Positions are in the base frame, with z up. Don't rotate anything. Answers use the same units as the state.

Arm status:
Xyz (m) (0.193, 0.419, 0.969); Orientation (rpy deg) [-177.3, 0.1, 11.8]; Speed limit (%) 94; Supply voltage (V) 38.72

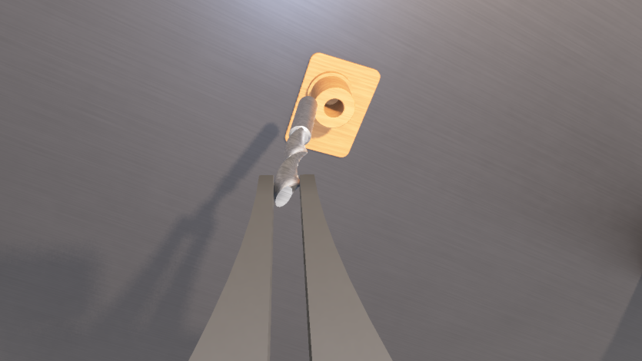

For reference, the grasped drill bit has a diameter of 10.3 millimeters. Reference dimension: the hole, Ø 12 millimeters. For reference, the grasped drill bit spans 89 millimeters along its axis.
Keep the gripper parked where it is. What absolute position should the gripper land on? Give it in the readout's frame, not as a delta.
(0.193, 0.419, 0.969)
